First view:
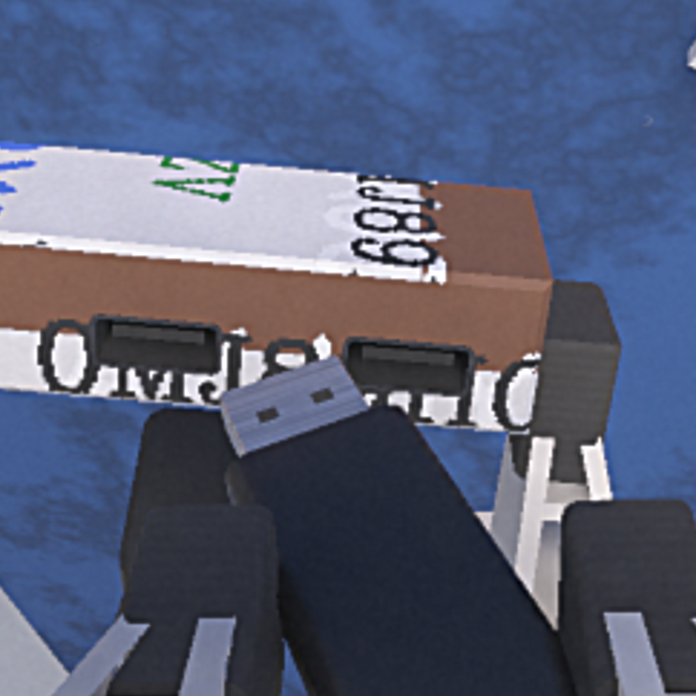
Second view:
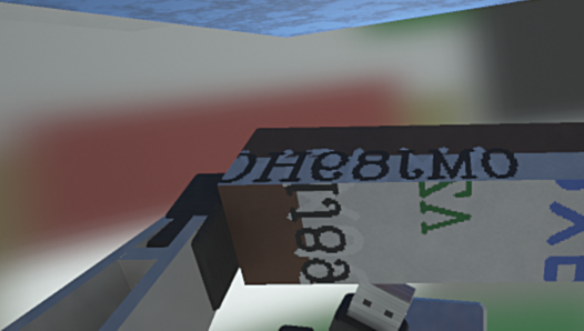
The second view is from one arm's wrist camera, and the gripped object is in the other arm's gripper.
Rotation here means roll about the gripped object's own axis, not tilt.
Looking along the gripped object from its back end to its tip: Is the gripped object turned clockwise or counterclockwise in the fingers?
Counterclockwise
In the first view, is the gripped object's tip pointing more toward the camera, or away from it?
Away
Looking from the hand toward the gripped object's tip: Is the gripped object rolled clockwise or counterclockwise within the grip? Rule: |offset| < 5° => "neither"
Counterclockwise
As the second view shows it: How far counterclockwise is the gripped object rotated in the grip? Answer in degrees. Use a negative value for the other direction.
-7
